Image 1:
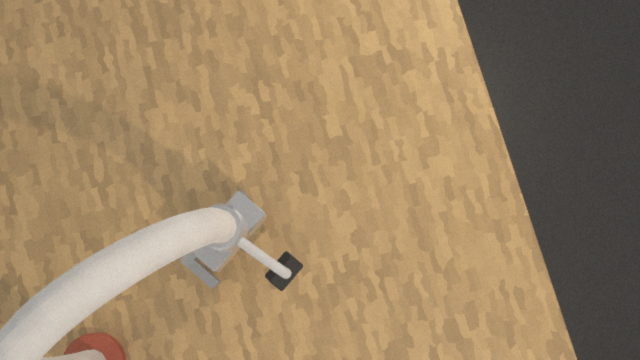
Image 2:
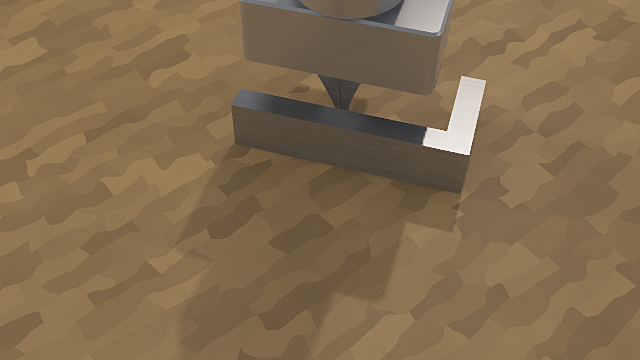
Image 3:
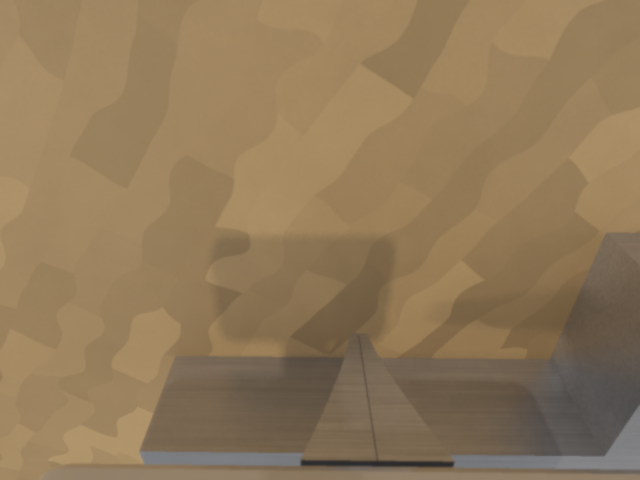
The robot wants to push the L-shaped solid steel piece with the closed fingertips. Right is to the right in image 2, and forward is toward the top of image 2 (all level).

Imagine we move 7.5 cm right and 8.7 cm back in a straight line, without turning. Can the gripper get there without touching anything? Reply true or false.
false
